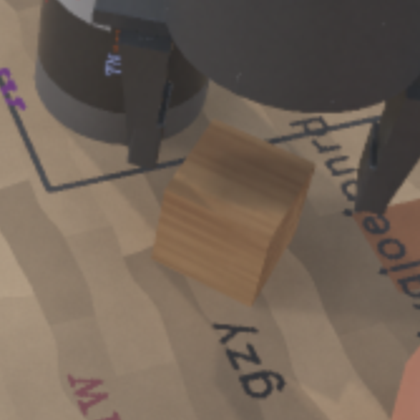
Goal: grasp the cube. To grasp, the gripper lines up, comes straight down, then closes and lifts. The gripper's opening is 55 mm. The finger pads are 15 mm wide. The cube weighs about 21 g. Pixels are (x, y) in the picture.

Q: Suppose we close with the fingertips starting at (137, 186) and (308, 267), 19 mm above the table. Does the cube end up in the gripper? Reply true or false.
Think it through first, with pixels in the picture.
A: Way in: clear.
The fingers overlap it by 14 mm from their tips.
Width at the pads: 32 mm
Once gripped, the pads press on it head-on.
Weight: about 21 g
Center of mass: (232, 212), 8 mm horizontally from the middle of where it's gripped
The pads can hold that.
Answer: true
